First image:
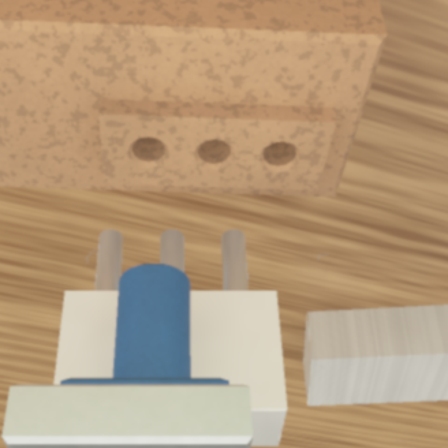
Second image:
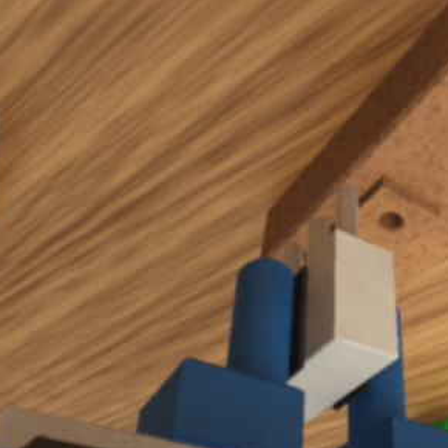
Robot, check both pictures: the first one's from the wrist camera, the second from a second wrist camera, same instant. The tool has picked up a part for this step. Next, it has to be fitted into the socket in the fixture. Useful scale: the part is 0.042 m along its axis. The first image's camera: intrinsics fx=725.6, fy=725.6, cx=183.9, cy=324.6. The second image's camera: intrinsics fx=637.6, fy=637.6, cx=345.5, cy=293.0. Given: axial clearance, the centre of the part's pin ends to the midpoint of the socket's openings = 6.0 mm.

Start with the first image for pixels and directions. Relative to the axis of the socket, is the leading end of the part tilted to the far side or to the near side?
far side
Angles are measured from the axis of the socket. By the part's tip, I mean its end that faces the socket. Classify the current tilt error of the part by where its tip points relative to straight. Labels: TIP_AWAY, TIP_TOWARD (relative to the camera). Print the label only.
TIP_AWAY
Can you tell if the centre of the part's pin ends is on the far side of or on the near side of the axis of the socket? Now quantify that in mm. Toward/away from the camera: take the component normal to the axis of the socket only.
16.3 mm to the far side
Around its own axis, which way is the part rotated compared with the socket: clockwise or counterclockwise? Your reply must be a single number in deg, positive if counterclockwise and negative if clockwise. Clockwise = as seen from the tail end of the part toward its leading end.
+2
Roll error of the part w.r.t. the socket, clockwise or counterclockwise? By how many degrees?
2° counterclockwise
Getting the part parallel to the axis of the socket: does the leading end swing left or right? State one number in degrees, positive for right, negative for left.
0
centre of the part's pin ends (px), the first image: (172, 237)
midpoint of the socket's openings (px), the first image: (214, 154)
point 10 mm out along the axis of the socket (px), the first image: (215, 195)
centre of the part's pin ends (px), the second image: (318, 222)
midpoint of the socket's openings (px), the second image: (360, 249)
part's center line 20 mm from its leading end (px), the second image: (315, 294)
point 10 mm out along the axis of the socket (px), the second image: (359, 280)
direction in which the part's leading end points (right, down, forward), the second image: [0.00, -0.82, 0.58]
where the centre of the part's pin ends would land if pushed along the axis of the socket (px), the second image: (320, 204)
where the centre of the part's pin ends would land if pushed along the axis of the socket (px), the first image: (172, 214)
